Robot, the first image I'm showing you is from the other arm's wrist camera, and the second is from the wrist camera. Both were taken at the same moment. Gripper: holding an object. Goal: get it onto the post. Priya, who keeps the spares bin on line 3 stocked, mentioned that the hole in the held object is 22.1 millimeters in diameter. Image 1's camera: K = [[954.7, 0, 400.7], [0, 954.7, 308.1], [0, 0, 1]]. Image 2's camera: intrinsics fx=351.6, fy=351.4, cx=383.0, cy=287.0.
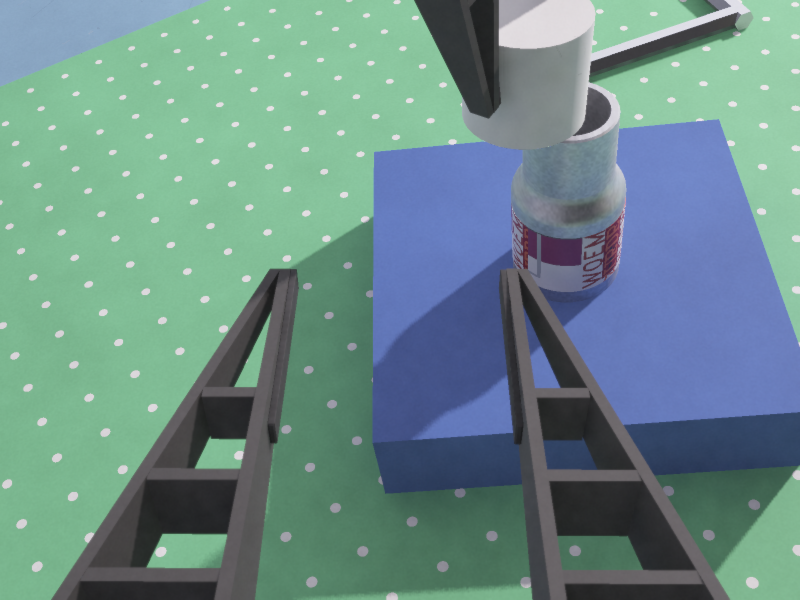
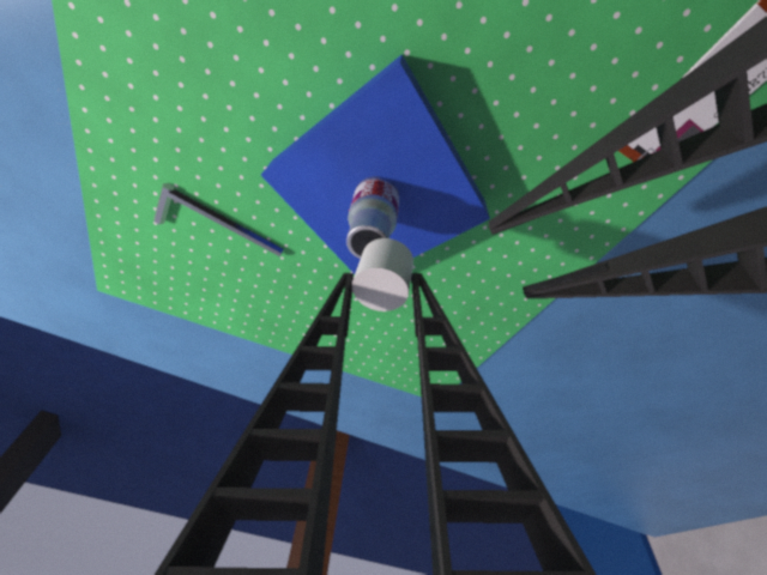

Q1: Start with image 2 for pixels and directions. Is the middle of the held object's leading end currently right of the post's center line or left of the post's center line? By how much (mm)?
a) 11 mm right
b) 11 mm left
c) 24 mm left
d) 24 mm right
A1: a
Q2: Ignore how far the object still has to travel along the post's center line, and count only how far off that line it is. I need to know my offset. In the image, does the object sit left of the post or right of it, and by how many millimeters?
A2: Right of it, 11 mm
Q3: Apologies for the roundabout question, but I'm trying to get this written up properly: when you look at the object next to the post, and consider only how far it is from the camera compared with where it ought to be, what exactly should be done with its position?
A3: Move it closer to the camera
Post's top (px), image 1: [570, 109]
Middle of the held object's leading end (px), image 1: [523, 113]
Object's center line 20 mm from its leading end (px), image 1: [527, 24]
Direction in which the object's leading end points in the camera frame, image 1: [0.06, 0.69, 0.73]
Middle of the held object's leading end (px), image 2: [388, 259]
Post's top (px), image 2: [367, 244]
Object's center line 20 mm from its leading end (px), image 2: [380, 286]
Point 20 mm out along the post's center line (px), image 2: [362, 270]
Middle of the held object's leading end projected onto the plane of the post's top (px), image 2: [388, 254]
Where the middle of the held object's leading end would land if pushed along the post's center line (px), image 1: [523, 130]
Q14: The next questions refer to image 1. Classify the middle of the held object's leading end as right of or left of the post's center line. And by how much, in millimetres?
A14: Left, 10 mm
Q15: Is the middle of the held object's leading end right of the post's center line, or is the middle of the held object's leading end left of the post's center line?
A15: Left
